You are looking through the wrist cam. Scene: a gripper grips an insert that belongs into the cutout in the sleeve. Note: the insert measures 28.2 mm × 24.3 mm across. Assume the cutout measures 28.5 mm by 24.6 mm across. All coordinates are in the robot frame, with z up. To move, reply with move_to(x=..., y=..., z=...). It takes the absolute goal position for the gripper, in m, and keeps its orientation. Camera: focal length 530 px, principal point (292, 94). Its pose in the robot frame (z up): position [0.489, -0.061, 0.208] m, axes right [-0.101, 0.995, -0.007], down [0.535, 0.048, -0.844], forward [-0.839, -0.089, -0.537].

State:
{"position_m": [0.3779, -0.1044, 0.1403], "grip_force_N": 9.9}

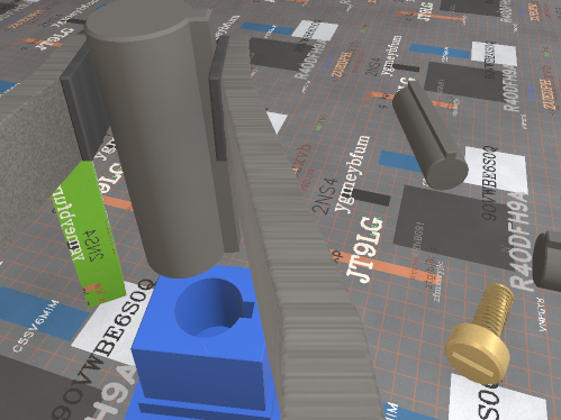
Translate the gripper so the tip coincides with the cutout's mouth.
move_to(x=0.3677, y=-0.1041, z=0.0979)
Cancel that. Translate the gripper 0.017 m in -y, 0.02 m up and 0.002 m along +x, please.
move_to(x=0.3799, y=-0.1214, z=0.1603)
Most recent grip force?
9.9 N
